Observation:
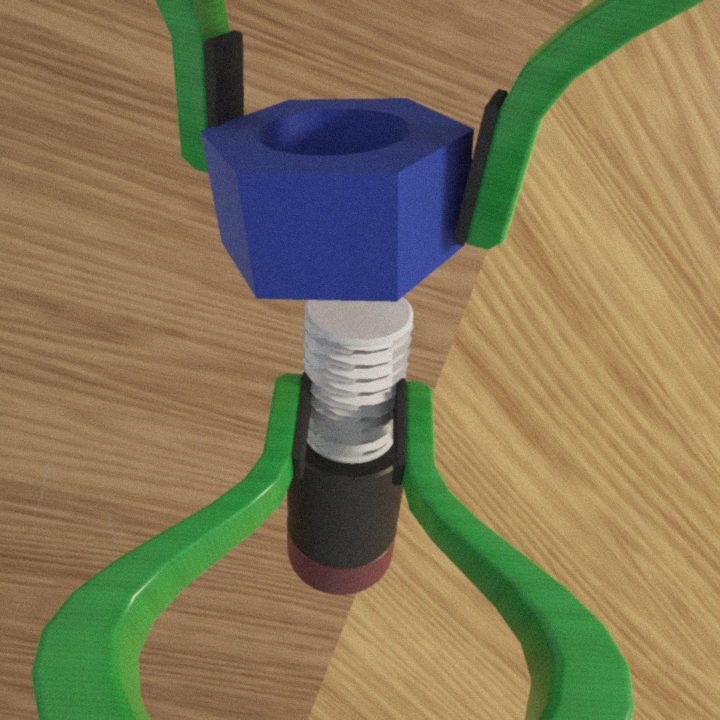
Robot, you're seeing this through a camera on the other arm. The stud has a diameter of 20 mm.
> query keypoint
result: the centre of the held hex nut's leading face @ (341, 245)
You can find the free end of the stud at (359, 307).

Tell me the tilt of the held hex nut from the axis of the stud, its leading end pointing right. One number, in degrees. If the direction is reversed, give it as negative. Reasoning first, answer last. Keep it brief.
Leading end at (341, 245)
10 mm back along its center line: (337, 181)
If it were straight, that would be at (344, 182)
The difference has a component of 7.3 px left
At about 7.12 px/mm, that's 7.3 / 7.12 = 1.0 mm
Its tail end leans asin(1.0 / 10) = 6° that way, so its leading end points right
=> 6

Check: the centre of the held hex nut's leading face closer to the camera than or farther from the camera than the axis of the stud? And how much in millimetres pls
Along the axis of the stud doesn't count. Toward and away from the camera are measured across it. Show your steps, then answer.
Leading end at (341, 245), stud at (359, 307)
Gap along the axis ≈ 15.5 mm
Pushed straight on, it lands at (336, 327)
Its miss has a component of 21.5 px closer to the camera
Scale that way ≈ 3.4 px/mm
Offset = 21.5 / 3.4 = 6.3 mm
=> closer, 6.3 mm

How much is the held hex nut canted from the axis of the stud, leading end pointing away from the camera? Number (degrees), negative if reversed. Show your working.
If it were straight, the held hex nut would be seen about 61° from end-on
It's seen about 64° from end-on
Its tail end leans 64 - 61 = 3° farther from the camera, so its leading end points closer to the camera
=> -3

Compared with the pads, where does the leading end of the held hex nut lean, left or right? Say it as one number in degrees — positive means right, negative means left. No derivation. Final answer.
9

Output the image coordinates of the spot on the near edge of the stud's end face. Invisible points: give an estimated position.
(357, 339)

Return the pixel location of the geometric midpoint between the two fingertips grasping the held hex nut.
(341, 200)

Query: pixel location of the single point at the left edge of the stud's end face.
(307, 304)

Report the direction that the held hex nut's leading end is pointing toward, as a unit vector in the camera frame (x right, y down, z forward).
[0.04, 0.80, 0.60]

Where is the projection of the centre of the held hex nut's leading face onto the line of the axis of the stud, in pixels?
(365, 227)

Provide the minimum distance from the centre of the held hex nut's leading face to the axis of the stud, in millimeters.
7.3 mm
